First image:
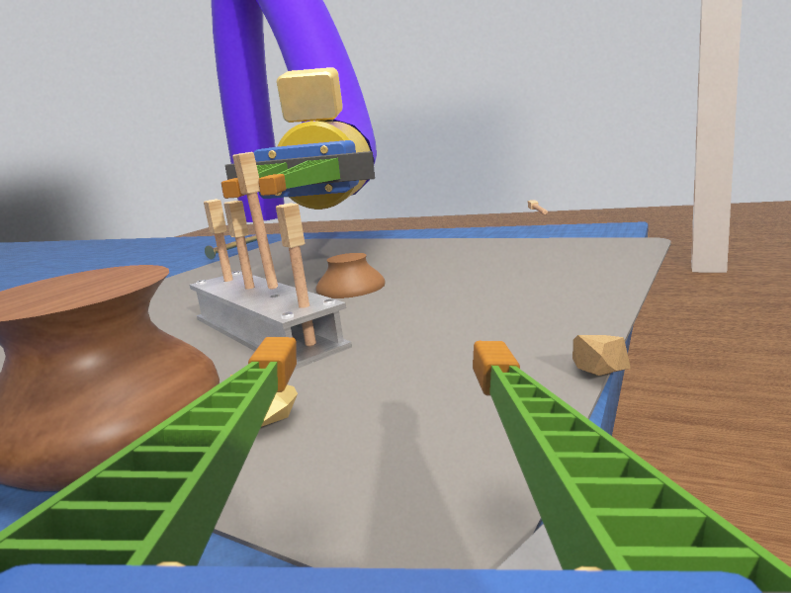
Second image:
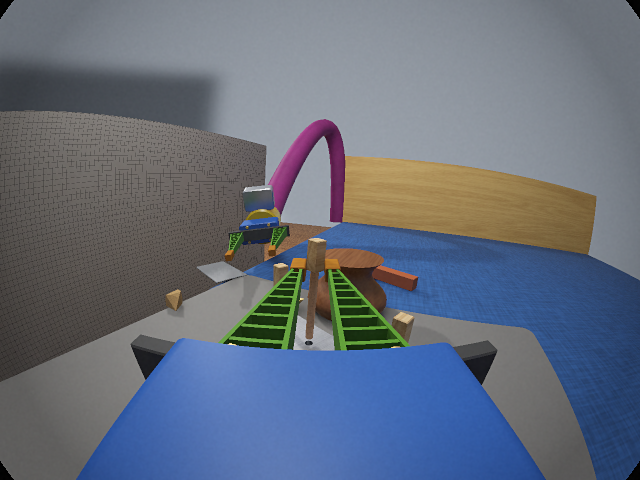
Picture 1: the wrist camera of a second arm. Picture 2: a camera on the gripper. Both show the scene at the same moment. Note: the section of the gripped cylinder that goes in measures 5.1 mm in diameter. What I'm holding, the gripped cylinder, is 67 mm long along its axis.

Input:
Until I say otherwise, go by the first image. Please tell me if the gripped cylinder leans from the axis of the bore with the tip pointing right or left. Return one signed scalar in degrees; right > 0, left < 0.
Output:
2.1
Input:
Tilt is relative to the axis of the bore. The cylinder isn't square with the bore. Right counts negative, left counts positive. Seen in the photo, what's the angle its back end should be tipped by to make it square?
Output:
-2.1°
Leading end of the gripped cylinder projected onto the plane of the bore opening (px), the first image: (274, 296)
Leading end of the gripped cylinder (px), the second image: (309, 338)
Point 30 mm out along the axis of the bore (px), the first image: (264, 238)
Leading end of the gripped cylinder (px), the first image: (273, 288)
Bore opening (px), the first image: (274, 296)
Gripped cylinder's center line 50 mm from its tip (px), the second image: (315, 267)
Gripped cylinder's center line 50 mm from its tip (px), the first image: (250, 189)
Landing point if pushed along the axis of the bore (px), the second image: (308, 343)
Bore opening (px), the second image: (308, 343)
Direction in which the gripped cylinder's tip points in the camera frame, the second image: [-0.09, 0.97, 0.22]
